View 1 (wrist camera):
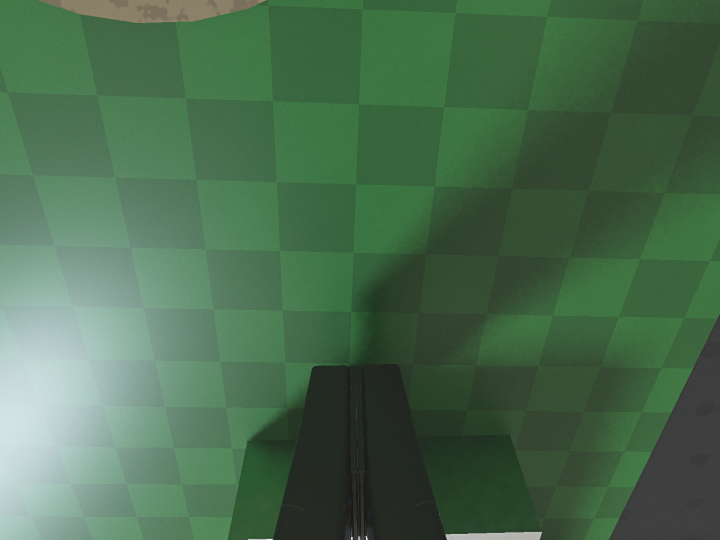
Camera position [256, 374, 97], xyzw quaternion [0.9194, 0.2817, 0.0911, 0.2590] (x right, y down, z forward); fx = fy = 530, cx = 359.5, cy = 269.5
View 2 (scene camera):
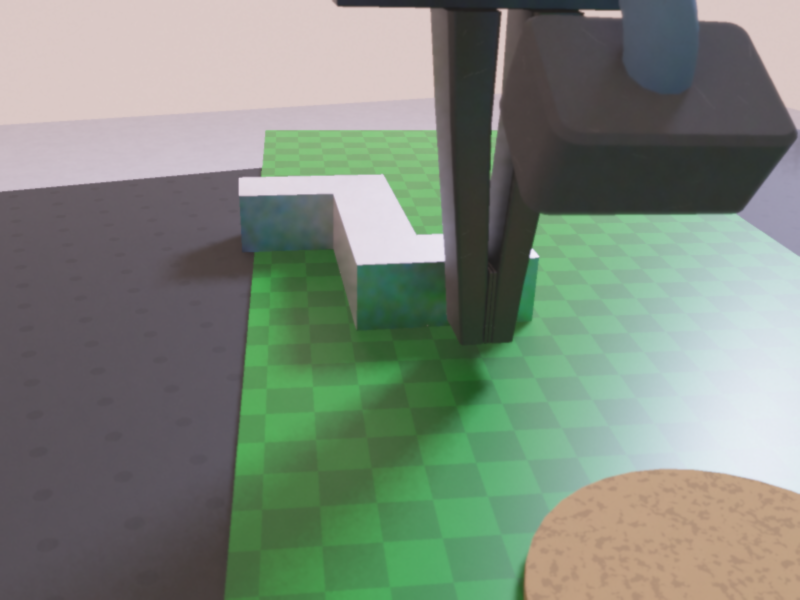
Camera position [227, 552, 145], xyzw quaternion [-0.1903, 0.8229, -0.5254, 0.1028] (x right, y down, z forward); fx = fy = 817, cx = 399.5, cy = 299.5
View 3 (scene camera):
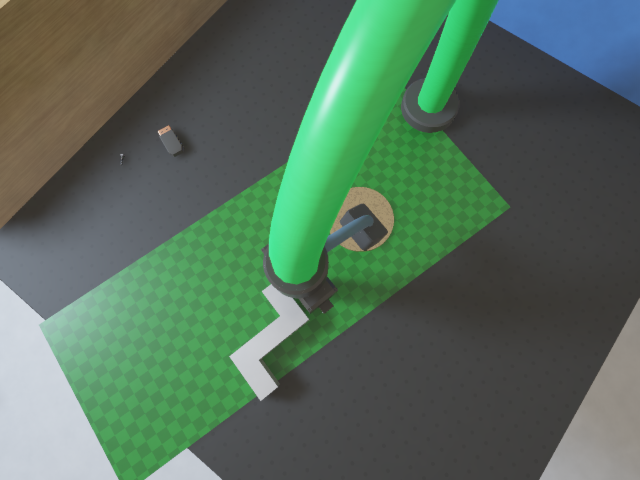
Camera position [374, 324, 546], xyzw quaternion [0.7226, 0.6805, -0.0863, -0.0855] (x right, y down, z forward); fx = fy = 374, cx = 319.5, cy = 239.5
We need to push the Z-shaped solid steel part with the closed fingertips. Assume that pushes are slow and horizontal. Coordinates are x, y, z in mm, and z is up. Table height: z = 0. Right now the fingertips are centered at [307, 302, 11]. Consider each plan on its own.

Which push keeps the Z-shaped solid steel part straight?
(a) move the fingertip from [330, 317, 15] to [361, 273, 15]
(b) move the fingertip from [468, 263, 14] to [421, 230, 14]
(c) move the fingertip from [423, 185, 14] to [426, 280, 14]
(a)

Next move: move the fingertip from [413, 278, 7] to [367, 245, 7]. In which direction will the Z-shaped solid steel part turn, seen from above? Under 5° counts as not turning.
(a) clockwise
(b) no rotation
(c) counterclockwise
b

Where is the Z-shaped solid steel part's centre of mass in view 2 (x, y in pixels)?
[371, 242]

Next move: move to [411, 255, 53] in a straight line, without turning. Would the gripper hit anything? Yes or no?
Yes

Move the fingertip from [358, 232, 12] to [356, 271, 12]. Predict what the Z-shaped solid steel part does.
It slides, and turns clockwise by about 10° (seen from above).

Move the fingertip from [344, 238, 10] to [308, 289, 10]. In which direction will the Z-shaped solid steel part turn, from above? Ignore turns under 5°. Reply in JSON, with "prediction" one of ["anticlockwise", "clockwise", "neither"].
{"prediction": "clockwise"}

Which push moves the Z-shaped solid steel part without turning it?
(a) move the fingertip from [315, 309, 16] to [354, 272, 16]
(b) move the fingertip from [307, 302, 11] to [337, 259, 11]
(a)

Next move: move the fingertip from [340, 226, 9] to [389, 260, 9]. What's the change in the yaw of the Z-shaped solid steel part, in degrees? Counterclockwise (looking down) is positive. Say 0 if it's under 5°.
0

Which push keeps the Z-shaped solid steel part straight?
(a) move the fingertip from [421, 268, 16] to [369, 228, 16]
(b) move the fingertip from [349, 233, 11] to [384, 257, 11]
(b)

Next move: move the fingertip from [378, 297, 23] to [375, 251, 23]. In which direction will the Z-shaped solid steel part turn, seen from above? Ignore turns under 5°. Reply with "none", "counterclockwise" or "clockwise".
counterclockwise
